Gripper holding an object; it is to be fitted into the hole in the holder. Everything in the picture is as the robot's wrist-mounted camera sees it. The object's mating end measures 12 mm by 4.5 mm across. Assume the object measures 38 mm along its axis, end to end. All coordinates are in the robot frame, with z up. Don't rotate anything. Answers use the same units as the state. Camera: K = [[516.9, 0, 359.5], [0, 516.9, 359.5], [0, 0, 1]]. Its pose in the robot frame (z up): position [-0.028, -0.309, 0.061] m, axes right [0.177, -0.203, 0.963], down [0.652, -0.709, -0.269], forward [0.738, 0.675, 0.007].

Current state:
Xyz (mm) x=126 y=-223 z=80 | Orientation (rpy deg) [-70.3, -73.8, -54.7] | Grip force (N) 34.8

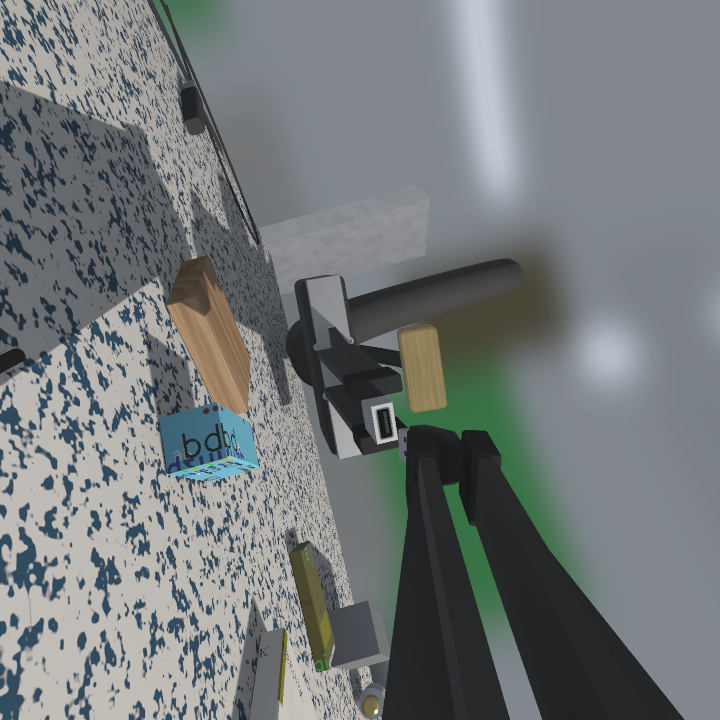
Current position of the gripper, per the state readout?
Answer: x=126 y=-223 z=80
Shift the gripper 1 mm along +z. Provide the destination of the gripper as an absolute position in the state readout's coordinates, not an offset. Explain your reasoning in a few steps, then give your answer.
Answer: Now at x=126 y=-223 z=80
Move by x=0 y=0 z=1
x: 126 + 0 = 126
y: -223 + 0 = -223
z: 80 + 1 = 81
So: x=126 y=-223 z=81
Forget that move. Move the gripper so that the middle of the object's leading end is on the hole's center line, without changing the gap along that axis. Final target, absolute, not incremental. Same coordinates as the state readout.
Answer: x=123 y=-221 z=78
